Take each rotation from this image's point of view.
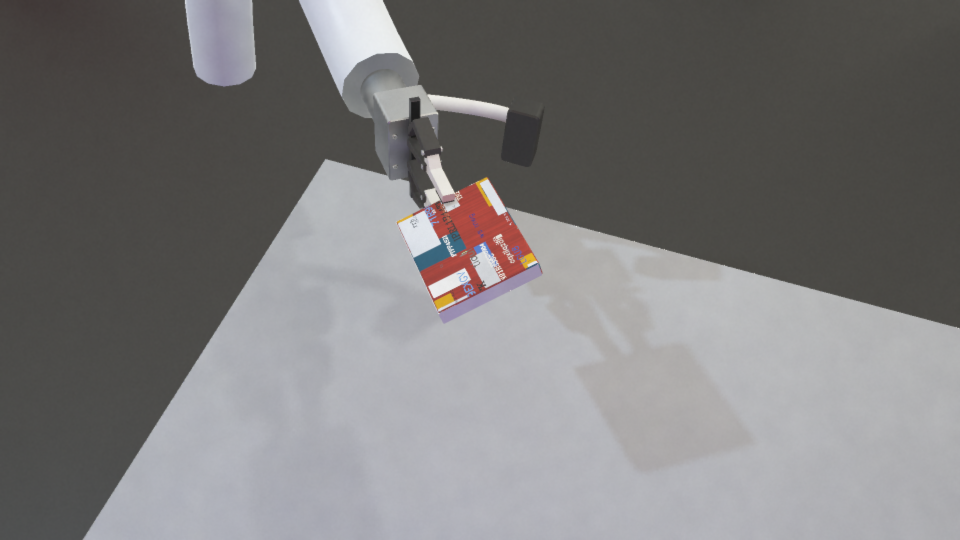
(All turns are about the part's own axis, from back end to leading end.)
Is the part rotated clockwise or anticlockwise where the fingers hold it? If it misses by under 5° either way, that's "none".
anticlockwise
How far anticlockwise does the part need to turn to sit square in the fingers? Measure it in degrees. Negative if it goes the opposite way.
-19.6
